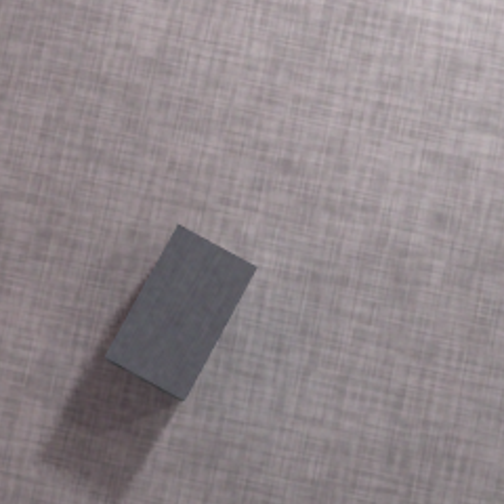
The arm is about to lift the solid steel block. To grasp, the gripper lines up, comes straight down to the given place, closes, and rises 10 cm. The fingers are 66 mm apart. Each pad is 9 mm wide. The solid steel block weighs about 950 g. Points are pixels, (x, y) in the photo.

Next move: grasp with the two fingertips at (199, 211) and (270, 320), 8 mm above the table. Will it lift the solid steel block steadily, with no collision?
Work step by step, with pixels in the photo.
Way in: clear.
The fingers overlap it by 30 mm from their tips.
They meet a corner or a slope.
That's too steep for friction to hold.
Answer: No
